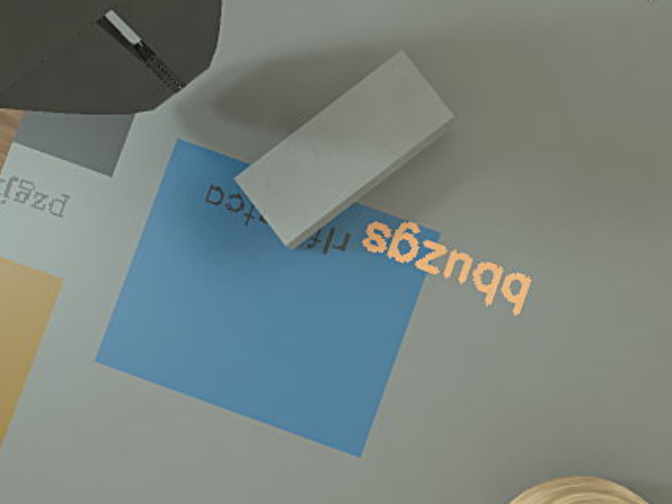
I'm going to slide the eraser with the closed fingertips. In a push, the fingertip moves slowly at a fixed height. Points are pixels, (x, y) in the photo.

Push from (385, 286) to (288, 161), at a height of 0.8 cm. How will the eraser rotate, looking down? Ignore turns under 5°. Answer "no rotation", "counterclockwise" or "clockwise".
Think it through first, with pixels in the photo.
In the photo, it goes mostly up.
The center of mass is at (345, 152).
The push's line passes left of the center of mass.
Pushing up, left of the center of mass, turns it clockwise.
Answer: clockwise
